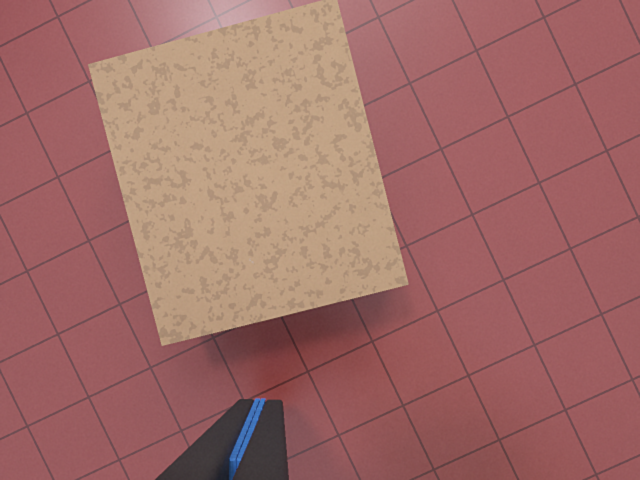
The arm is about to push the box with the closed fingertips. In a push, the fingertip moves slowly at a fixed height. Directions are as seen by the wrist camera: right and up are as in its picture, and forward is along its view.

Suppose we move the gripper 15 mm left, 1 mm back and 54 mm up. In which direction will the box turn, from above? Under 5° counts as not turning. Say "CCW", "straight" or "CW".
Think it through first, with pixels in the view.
The push goes from (260, 422) to (213, 255).
In the view, it goes mostly up.
The center of mass is at (256, 180).
The push's line passes left of the center of mass.
Pushing up, left of the center of mass, turns it clockwise.
Answer: CW

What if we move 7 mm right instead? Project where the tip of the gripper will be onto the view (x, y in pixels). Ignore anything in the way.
(283, 422)
